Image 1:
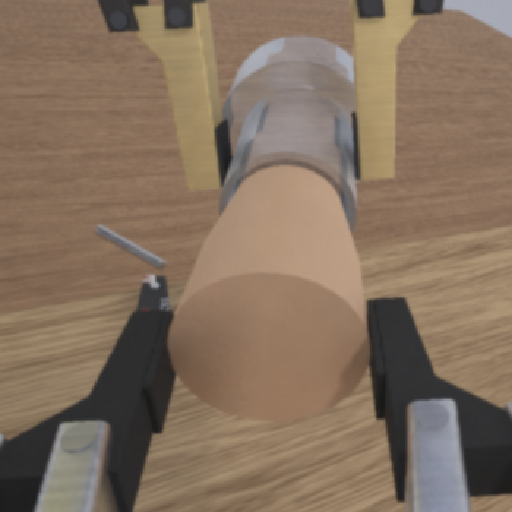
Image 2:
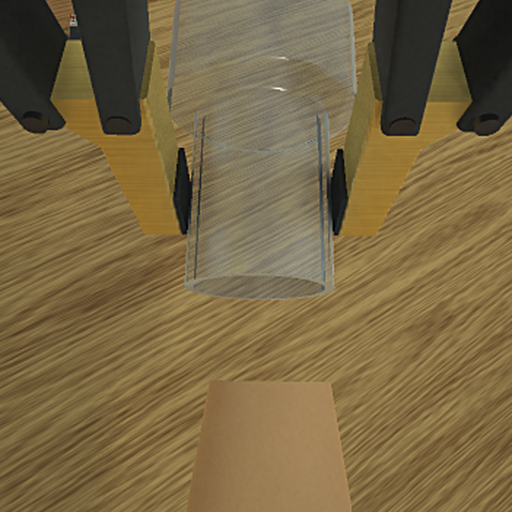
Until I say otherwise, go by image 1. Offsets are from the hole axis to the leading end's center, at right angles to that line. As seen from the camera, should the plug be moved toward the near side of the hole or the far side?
far

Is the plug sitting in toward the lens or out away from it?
in
